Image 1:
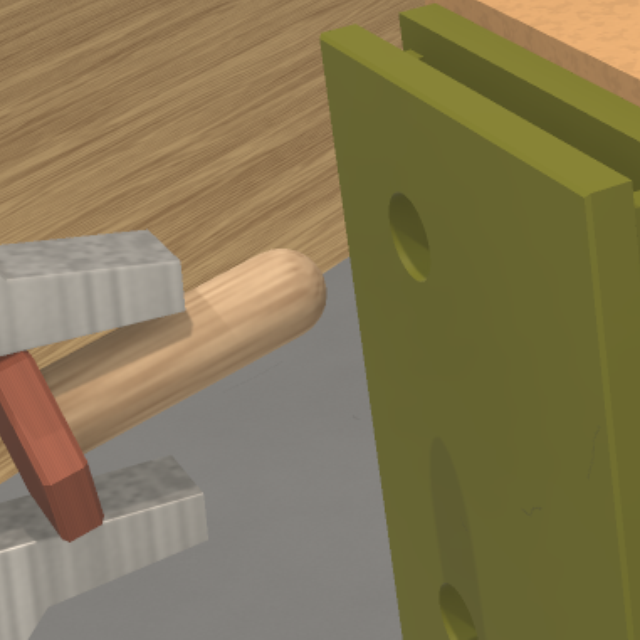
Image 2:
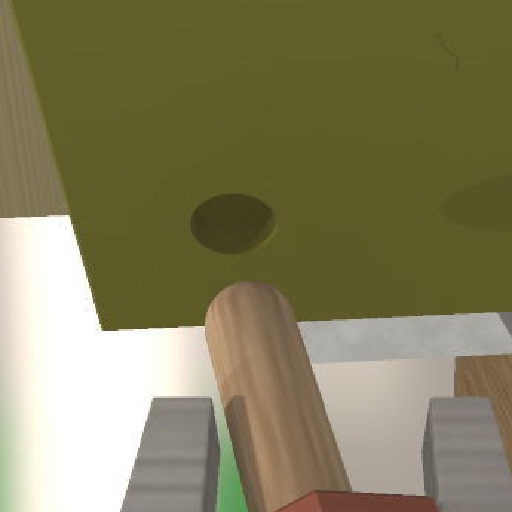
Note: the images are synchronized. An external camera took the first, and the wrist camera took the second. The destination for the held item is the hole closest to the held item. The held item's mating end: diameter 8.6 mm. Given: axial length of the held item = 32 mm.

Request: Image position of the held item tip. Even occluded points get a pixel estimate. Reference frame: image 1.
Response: [319, 273]

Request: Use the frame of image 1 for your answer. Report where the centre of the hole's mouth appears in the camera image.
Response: [409, 237]

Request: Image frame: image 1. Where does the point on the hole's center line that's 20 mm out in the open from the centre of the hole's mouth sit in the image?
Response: [216, 297]

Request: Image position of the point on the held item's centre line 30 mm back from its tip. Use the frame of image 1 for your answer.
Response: [30, 428]

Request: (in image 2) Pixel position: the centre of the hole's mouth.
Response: [233, 225]

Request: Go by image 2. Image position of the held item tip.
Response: [240, 293]

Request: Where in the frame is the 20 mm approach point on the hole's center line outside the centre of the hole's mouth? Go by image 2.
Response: [234, 383]

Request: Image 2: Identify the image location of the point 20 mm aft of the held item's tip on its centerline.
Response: [290, 468]

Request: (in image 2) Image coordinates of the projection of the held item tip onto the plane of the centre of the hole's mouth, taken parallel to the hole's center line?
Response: [240, 222]

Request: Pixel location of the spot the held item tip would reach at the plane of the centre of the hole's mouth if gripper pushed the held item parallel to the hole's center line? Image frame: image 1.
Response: [412, 244]

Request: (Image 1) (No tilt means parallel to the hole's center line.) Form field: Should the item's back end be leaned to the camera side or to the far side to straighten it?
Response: The back end should be leaned 5° to the camera side.

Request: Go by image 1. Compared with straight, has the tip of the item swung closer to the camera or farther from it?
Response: closer

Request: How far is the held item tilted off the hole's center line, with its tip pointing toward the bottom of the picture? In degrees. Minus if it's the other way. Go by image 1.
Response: -11

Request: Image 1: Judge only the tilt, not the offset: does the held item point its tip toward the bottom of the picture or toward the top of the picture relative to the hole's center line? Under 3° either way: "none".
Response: Up

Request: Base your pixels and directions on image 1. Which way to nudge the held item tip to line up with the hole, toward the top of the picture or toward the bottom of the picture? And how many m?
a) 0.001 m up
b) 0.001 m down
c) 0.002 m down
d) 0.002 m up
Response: a

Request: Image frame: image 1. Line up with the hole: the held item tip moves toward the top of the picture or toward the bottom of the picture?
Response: Up
